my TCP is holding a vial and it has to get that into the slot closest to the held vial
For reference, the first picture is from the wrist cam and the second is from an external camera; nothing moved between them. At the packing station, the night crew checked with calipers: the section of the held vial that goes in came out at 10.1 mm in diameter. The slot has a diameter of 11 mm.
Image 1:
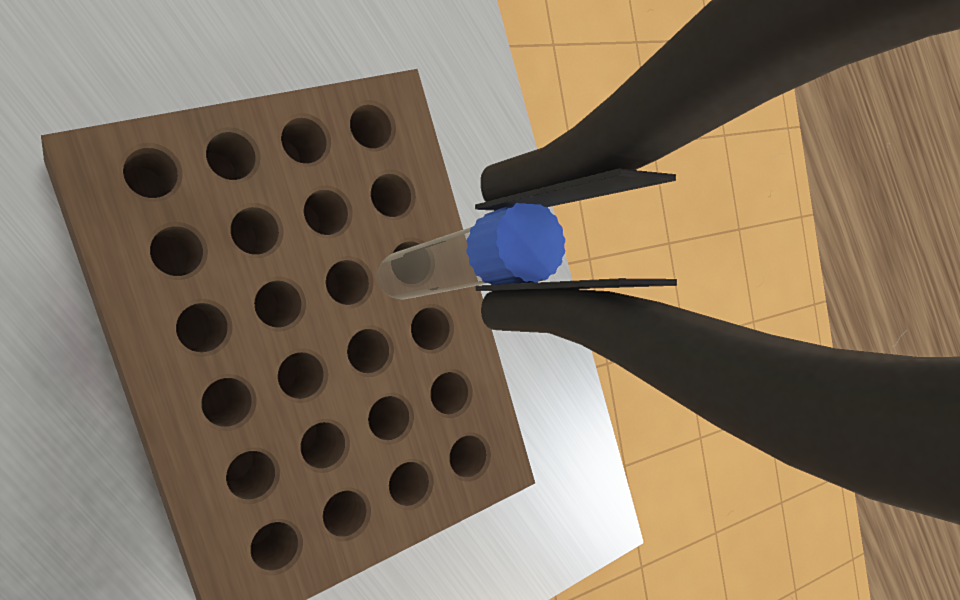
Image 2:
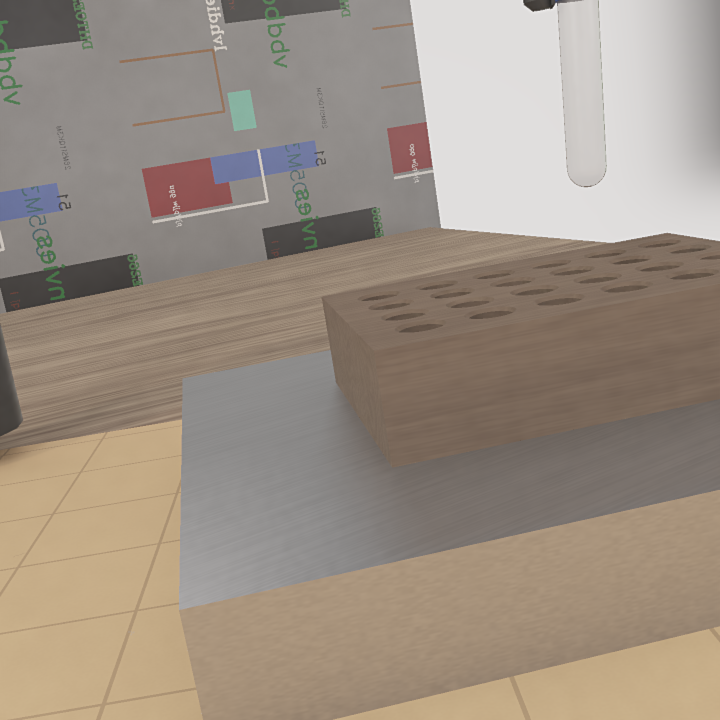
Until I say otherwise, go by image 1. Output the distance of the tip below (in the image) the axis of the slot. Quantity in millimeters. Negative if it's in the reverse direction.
0.5

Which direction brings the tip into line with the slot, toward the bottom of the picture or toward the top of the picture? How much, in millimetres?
up, 0.5 mm

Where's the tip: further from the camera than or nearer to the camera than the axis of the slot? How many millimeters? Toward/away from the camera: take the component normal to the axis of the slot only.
further, 1.6 mm

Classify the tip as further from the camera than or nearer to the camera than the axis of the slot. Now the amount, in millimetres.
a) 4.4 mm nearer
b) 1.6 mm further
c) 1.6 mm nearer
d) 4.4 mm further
b

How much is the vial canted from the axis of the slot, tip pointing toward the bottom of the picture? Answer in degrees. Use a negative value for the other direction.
2.5

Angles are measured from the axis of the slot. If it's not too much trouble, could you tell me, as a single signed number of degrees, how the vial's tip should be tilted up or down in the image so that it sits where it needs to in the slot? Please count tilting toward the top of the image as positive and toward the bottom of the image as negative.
+2.5°

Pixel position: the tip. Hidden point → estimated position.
(392, 277)

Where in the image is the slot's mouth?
(348, 282)

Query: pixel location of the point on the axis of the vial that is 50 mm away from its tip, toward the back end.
(512, 246)

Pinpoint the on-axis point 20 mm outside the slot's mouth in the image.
(378, 277)

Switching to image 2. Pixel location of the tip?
(587, 186)

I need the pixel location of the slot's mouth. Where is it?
(597, 278)

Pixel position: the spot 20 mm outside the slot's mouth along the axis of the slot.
(589, 203)

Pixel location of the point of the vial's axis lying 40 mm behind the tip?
(579, 25)

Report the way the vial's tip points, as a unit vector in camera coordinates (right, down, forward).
[0.11, 0.96, 0.24]

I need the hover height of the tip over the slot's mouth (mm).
24.5 mm

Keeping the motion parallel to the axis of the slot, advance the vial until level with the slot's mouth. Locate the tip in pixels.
(597, 279)

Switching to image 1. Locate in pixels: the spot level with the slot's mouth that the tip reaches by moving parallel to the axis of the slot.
(355, 283)
